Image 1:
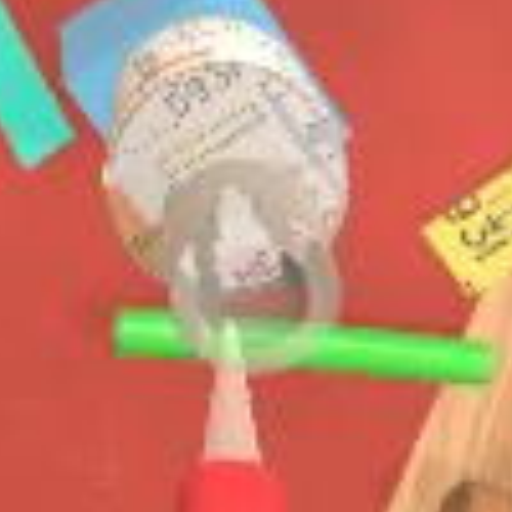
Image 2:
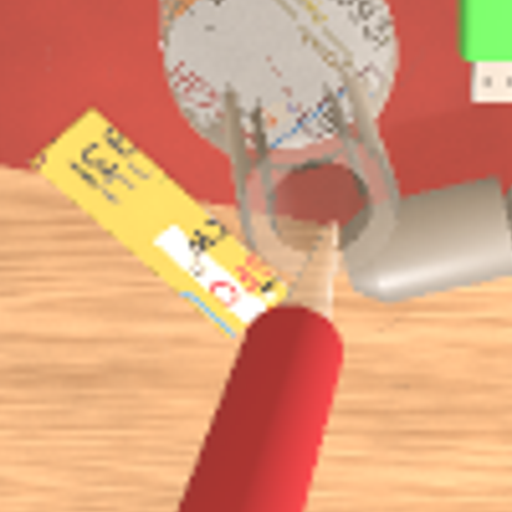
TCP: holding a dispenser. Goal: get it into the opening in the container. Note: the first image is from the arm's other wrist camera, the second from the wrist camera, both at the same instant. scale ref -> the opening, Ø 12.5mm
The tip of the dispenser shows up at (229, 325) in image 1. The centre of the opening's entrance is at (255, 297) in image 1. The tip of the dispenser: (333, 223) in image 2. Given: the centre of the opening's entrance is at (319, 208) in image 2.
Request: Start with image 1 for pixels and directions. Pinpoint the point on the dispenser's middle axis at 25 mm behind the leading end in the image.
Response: (230, 474)

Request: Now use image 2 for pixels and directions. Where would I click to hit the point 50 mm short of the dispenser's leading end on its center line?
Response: (252, 477)

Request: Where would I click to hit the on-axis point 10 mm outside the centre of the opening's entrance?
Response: (329, 248)

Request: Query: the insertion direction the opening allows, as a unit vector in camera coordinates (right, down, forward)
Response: [0.02, -0.62, 0.79]

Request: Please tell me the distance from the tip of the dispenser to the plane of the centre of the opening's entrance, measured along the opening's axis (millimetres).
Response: 10.9 mm

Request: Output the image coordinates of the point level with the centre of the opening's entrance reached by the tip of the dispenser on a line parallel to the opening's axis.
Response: (322, 182)

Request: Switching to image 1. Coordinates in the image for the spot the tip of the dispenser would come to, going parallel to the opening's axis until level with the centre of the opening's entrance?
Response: (224, 293)

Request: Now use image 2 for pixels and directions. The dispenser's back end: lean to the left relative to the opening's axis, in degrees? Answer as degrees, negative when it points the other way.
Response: 13

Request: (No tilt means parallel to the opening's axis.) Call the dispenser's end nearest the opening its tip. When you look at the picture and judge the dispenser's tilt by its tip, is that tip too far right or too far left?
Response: The tip is too far right.

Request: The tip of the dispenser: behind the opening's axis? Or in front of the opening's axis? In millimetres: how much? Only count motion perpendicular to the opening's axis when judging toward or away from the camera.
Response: In front, 3.4 mm

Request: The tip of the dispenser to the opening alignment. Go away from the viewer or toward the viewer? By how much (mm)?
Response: Away, 3.4 mm

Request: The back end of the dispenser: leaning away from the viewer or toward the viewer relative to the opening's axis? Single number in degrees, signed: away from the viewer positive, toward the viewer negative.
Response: -5

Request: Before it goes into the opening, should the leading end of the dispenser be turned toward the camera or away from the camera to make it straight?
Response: toward
